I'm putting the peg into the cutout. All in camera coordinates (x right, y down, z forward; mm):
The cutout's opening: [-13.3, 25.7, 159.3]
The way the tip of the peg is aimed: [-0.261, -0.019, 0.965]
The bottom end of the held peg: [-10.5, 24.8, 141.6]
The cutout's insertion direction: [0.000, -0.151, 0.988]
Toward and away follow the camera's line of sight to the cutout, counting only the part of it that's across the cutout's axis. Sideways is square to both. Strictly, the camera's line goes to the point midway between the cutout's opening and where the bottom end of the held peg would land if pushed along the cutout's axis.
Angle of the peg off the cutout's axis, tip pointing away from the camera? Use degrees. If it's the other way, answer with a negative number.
11

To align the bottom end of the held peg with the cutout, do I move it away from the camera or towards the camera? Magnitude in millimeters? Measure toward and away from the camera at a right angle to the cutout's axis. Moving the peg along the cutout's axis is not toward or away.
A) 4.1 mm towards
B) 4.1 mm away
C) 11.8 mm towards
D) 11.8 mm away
B

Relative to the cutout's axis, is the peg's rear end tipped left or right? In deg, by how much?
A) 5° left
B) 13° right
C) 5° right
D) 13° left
B

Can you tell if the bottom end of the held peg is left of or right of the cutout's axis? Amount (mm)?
right, 1.8 mm
